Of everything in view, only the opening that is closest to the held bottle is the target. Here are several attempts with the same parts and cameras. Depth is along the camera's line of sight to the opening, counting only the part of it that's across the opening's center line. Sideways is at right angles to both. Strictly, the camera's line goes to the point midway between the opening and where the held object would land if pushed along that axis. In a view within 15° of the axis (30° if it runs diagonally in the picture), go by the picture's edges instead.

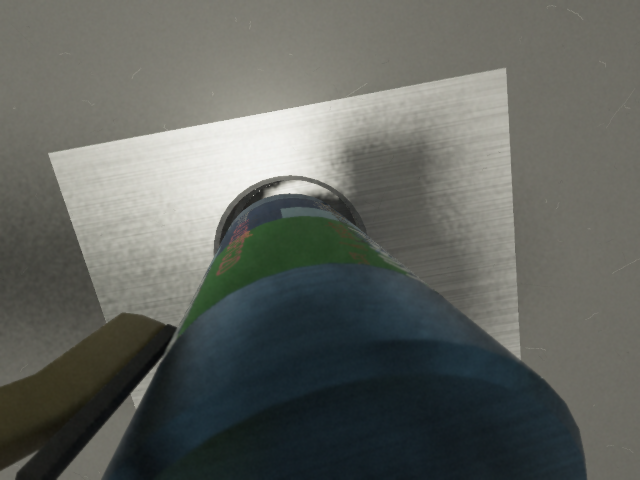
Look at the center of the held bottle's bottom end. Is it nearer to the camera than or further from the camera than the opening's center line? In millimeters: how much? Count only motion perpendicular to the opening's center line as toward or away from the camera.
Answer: Further, 0.7 mm
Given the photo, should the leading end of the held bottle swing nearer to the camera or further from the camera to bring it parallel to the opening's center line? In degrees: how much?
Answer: Further, 1°
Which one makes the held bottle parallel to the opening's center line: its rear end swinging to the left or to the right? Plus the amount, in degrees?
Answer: Left, 11°

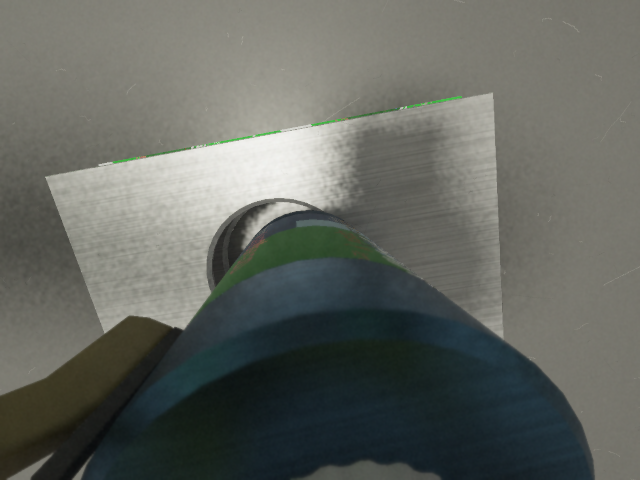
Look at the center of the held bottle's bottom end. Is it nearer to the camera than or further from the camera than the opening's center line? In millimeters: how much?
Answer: Nearer, 5.4 mm
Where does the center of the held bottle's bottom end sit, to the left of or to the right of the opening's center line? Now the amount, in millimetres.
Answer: Right, 11.9 mm
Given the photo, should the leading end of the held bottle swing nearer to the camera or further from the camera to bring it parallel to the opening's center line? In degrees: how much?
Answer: Nearer, 4°
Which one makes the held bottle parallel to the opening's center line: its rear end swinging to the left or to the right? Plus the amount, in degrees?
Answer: Left, 5°

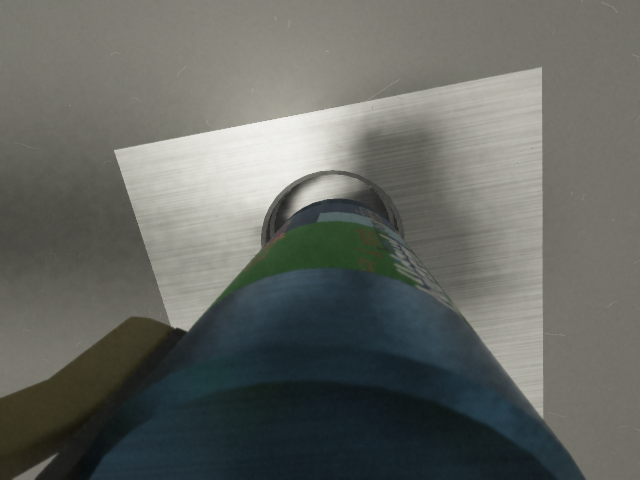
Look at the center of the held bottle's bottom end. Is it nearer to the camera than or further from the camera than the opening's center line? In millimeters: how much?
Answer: Further, 4.9 mm
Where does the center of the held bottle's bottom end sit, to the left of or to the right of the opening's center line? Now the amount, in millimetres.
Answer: Right, 1.9 mm
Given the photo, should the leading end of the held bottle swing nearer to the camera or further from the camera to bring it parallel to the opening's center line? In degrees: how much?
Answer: Further, 1°
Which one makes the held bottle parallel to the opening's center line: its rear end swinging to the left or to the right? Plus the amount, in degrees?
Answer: Right, 2°

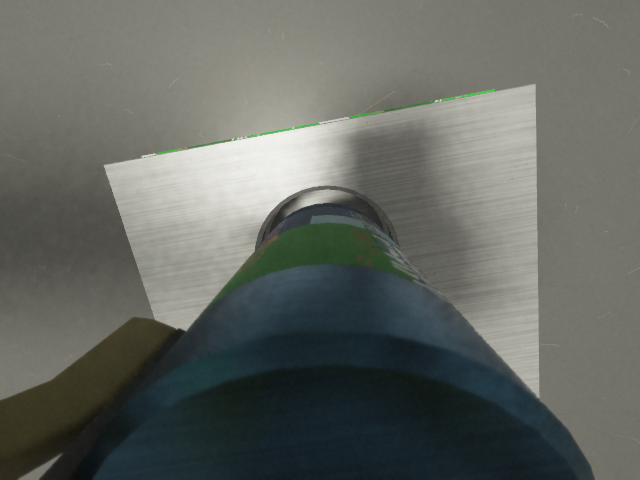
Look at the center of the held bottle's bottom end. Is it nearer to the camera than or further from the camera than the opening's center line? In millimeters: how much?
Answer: 0.0 mm
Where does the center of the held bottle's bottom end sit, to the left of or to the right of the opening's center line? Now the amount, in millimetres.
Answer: 0.0 mm
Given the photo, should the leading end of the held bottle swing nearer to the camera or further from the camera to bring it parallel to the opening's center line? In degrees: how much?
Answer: 0°
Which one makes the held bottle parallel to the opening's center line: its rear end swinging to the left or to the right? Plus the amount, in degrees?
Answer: 0°

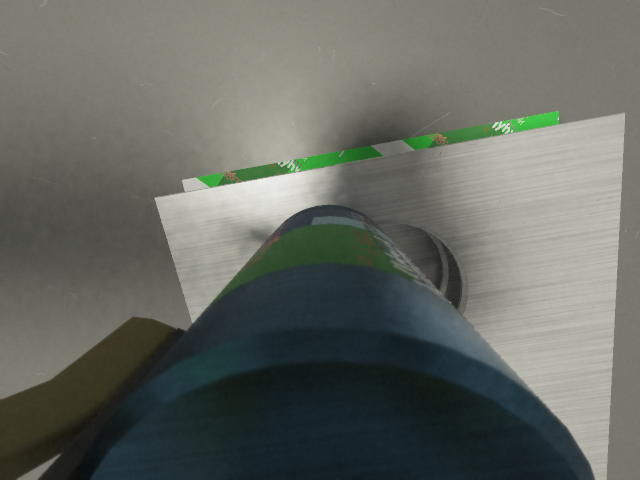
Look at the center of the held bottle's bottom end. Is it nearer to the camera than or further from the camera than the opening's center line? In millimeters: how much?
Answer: Nearer, 20.9 mm
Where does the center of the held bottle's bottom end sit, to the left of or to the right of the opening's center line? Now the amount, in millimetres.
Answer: Left, 23.1 mm
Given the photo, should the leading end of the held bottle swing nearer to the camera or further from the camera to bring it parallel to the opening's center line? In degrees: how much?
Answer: Nearer, 1°
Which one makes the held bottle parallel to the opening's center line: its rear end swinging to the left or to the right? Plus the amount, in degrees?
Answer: 0°

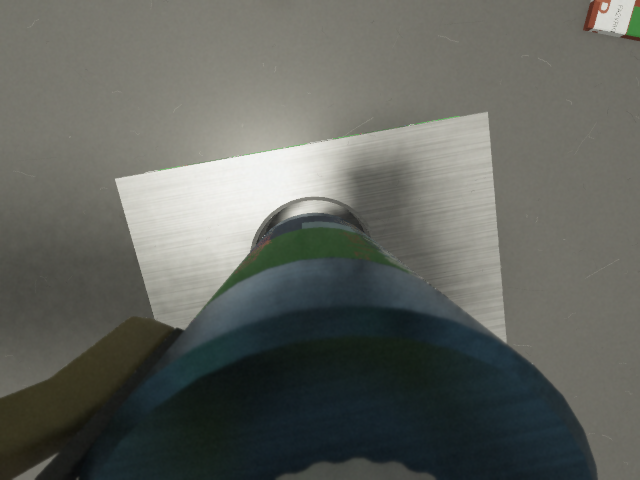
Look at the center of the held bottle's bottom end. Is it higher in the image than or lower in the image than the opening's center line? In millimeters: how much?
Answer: Higher, 0.1 mm
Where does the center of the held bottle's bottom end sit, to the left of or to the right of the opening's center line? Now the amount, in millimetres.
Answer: Right, 0.1 mm
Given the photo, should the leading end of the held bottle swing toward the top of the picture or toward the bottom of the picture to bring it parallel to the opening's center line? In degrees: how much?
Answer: Down, 1°
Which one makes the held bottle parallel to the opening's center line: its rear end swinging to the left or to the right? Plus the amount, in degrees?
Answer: Left, 2°

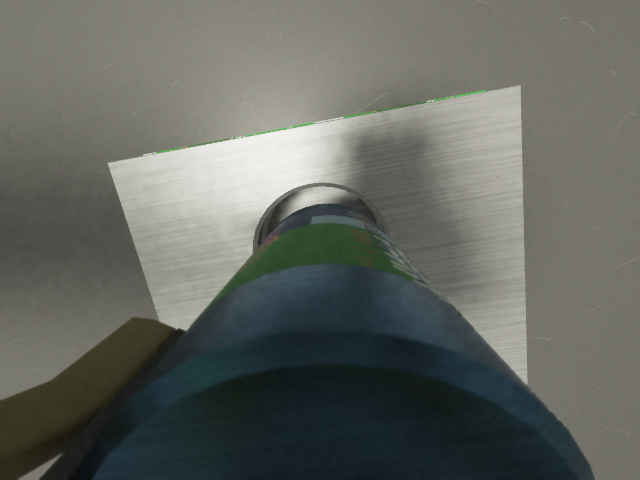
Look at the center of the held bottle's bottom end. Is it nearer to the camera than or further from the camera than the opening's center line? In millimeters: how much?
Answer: Further, 1.3 mm
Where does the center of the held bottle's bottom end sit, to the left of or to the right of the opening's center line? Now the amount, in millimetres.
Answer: Right, 2.7 mm
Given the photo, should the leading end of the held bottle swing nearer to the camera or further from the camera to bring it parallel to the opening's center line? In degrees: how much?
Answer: 0°
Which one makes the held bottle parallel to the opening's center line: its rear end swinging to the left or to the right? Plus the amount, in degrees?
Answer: 0°
